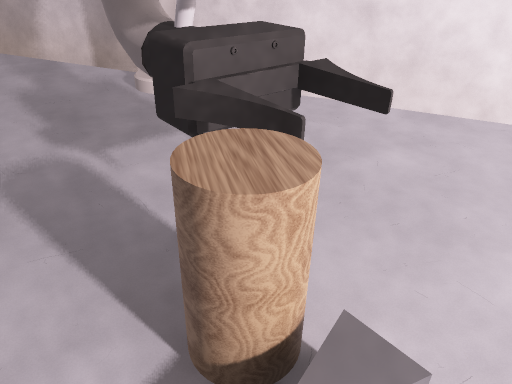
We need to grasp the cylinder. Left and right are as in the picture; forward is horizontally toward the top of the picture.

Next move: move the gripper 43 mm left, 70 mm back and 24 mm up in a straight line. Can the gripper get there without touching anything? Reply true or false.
false
